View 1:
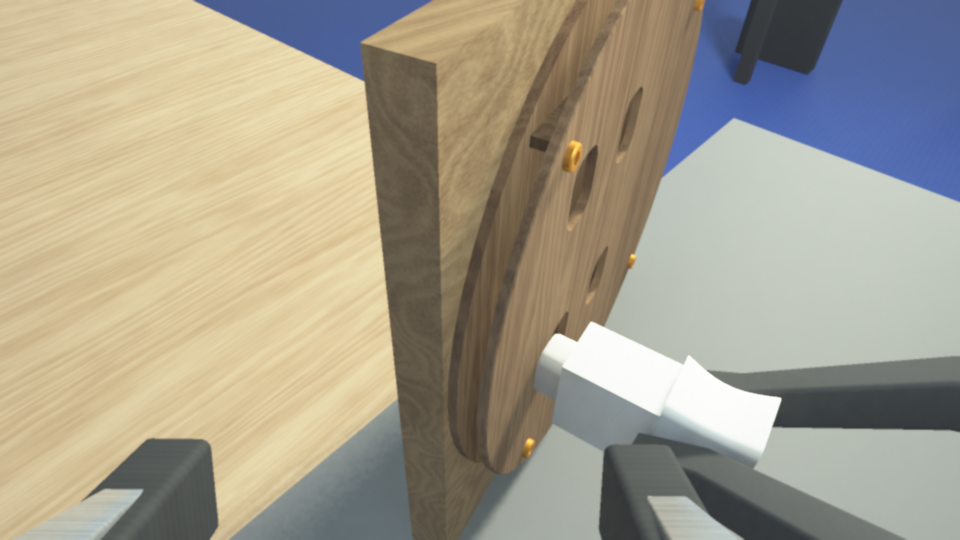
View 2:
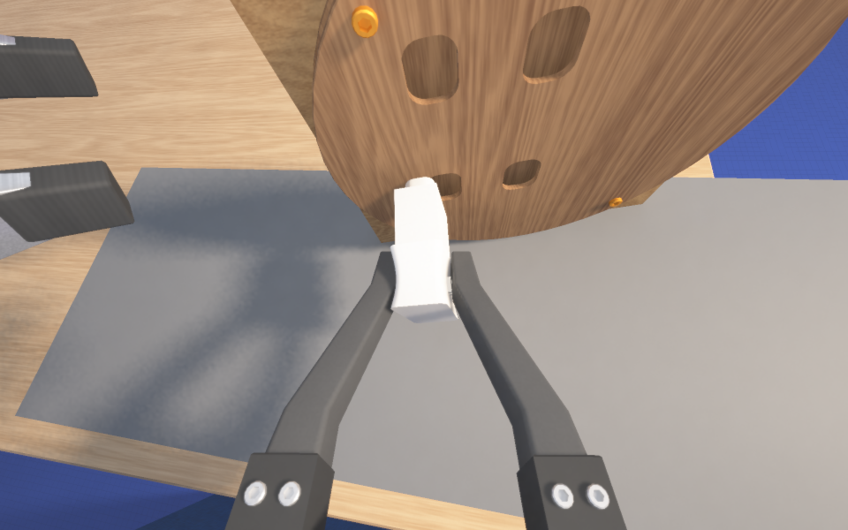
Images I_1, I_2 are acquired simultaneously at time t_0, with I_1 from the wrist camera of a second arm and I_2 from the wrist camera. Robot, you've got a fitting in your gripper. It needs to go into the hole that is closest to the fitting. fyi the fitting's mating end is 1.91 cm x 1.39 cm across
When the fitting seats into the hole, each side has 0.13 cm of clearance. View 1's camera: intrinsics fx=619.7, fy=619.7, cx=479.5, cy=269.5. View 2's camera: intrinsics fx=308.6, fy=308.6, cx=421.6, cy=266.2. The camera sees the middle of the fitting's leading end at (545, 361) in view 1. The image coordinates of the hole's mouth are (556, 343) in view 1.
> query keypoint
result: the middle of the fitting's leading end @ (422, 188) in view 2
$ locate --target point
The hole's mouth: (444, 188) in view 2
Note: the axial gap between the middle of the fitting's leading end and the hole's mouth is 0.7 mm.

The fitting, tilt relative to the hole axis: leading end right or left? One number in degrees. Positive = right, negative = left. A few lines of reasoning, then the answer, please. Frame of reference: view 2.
Leading end at (422, 188)
50 mm back along its center line: (427, 289)
If it were straight, that would be at (433, 287)
The difference has a component of 6.6 px left
At about 2.34 px/mm, that's 6.6 / 2.34 = 2.8 mm
Its tail end leans asin(2.8 / 50) = 3° that way, so its leading end points right
Final answer: 3
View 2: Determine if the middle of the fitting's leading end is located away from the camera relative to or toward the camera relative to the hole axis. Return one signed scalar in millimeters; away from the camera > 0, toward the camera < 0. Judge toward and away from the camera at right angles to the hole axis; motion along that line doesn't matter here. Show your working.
View 2: leading end at (422, 188), hole at (444, 188)
View 1: leading end at (545, 361), hole at (556, 343)
Let g be the gap along the axis, d the offset away from view 2's camera, and s the offset to the right in view 2
s ≈ -11.0 mm
In view 2 it looks -1.4 mm out along the axis: 0.82 g + 0.57 d + 0.02 s = -1.4
In view 1 it looks 6.2 mm across the axis (down is positive): 0.66 d - 0.75 s = 6.2
Solving: g = 0.7 mm, d = -3.1 mm
Final answer: -3.1
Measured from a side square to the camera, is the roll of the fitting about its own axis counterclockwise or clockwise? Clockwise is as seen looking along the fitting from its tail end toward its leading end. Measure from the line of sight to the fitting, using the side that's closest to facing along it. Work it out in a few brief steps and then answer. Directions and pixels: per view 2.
Across its leading end, its midline runs from (408, 191) to (435, 186)
Square to the camera, that would run from (408, 189) to (435, 188)
So it's rolled about 11° counterclockwise
Final answer: Counterclockwise
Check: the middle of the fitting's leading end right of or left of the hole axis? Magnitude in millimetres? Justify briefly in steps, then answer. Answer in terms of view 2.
Leading end at (422, 188), hole at (444, 188)
Gap along the axis ≈ 0.7 mm
Pushed straight in, it lands at (421, 187)
Its miss has a component of 22.6 px left
Scale that way ≈ 2.06 px/mm
Offset = 22.6 / 2.06 = 11.0 mm
Final answer: 11.0 mm left
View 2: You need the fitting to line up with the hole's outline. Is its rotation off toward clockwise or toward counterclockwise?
It's off toward counterclockwise.
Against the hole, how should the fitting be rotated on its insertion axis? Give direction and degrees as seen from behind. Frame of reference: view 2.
Clockwise 5°
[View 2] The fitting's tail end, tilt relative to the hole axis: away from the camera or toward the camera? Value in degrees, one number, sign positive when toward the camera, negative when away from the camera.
-2
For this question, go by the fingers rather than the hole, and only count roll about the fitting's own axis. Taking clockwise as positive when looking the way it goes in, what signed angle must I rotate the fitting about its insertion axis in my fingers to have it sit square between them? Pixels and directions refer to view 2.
12°
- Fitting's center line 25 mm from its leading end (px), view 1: (621, 400)
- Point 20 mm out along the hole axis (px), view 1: (615, 368)
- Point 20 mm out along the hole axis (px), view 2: (450, 223)
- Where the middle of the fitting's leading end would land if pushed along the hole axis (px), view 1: (543, 360)
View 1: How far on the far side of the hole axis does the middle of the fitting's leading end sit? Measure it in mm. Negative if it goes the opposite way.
-9.5
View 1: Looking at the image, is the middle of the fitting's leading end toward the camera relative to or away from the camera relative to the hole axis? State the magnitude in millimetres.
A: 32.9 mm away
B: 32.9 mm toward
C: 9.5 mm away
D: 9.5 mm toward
D
